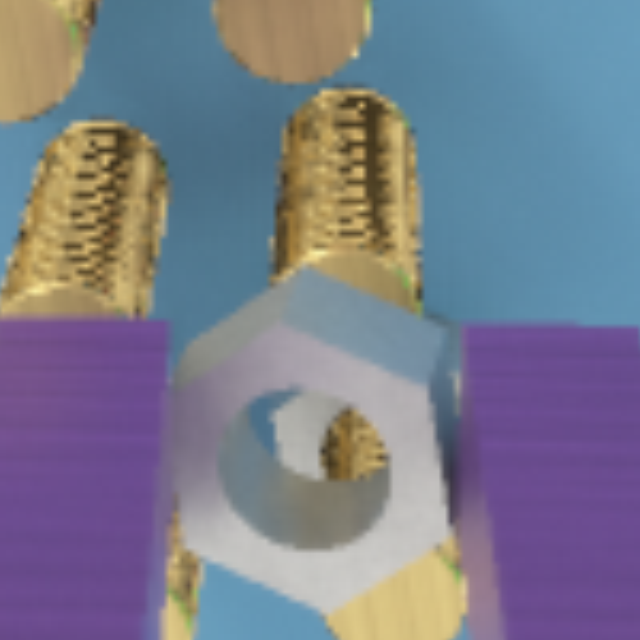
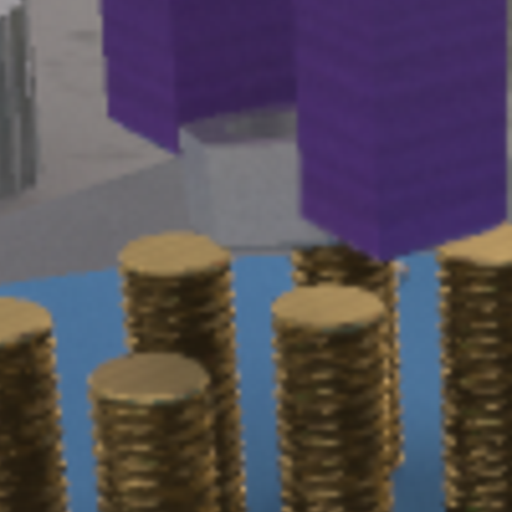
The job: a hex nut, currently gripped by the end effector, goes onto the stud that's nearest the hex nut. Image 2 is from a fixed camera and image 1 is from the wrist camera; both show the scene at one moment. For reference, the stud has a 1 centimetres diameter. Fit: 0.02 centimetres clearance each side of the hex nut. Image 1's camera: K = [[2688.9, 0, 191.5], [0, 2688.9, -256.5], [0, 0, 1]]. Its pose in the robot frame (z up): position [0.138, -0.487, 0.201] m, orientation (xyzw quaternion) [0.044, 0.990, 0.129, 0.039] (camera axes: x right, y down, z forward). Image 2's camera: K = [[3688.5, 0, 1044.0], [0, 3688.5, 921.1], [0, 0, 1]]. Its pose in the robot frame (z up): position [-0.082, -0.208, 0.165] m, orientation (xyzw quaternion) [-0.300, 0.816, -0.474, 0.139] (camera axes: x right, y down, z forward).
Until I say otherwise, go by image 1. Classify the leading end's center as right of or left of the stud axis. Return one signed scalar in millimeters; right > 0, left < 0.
-0.9
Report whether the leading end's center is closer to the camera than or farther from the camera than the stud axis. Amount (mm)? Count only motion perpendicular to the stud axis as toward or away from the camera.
2.1 mm farther
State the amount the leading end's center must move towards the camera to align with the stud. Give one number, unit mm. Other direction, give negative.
+2.1
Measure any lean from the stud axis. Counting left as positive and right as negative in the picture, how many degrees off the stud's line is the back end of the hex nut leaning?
8°
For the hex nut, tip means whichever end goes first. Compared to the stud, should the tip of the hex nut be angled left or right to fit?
Left.
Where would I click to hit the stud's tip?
[344, 317]
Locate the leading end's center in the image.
[327, 404]
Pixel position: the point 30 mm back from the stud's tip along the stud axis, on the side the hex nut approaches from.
[337, 582]
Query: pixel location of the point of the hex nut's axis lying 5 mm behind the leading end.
[314, 442]
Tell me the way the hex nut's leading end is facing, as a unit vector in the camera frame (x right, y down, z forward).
[0.21, -0.22, 0.95]
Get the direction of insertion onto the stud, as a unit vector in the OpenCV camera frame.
[0.07, -0.26, 0.96]
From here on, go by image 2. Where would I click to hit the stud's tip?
[328, 304]
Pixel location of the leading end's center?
[297, 225]
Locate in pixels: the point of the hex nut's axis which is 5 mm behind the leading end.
[291, 166]
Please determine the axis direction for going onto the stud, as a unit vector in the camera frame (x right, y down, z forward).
[-0.06, 0.86, 0.51]
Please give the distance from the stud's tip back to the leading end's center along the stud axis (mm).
7.3
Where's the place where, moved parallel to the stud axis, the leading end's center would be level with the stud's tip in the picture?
[301, 307]
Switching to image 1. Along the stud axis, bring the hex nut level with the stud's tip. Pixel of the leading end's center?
[329, 347]
